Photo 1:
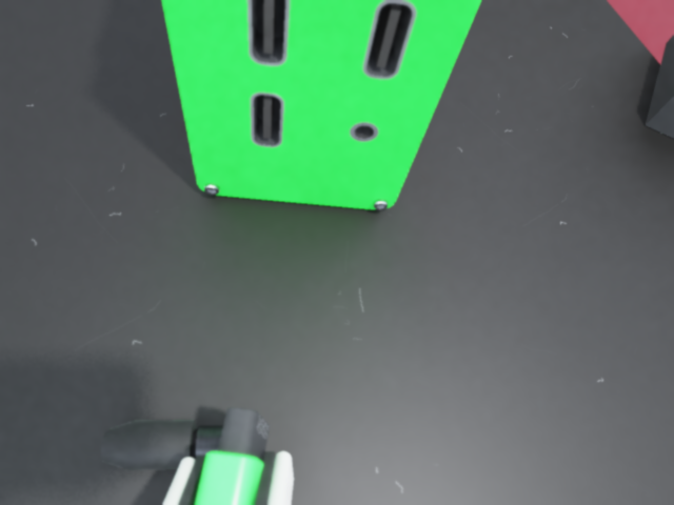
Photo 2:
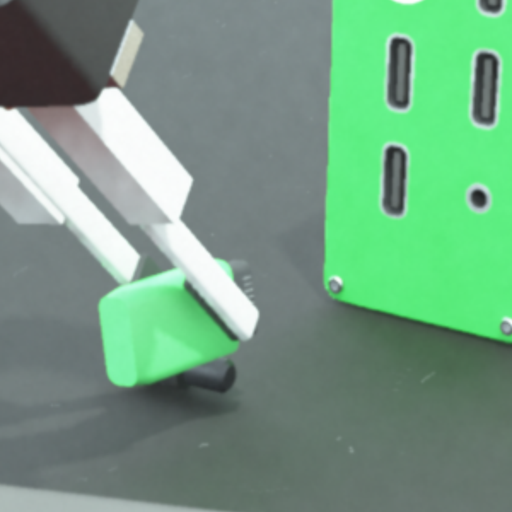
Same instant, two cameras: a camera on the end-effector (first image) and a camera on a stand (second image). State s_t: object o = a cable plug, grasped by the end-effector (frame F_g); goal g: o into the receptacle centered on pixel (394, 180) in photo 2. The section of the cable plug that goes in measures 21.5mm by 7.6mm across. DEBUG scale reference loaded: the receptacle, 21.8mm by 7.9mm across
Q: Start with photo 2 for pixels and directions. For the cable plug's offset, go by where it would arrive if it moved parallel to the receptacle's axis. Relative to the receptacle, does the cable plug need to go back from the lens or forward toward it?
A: Forward toward the lens, 4.6 mm.
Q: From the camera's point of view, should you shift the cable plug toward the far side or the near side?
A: The near side
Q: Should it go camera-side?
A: Yes.
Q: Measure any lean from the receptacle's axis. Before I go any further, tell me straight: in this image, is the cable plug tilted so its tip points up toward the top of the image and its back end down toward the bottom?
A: No
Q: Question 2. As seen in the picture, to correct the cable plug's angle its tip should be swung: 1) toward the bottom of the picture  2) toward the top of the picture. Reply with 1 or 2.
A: 2
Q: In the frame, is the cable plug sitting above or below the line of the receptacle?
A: Below
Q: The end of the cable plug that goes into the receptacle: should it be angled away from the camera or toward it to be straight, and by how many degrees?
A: Away from the camera, 4.8°
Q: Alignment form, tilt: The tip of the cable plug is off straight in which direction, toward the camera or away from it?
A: The tip is off straight by 4.8° toward the camera.
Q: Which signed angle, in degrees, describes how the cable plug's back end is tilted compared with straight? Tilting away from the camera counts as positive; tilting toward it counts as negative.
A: +4.8°
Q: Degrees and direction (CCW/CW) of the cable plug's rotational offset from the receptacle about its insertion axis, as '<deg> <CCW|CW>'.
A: 9.8 CCW
